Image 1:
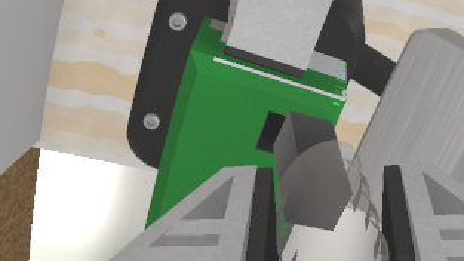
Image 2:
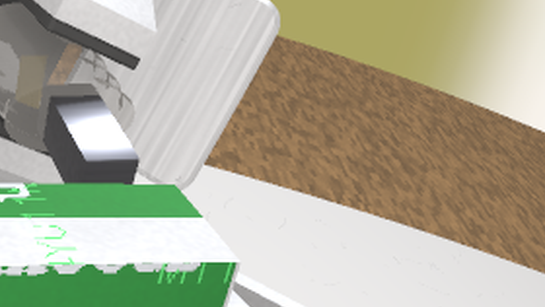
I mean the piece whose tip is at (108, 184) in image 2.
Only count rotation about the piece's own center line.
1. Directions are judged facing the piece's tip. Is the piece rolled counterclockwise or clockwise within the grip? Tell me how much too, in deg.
Counterclockwise, 24°
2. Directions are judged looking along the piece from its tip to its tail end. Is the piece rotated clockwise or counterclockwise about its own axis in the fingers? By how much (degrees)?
Counterclockwise, 24°
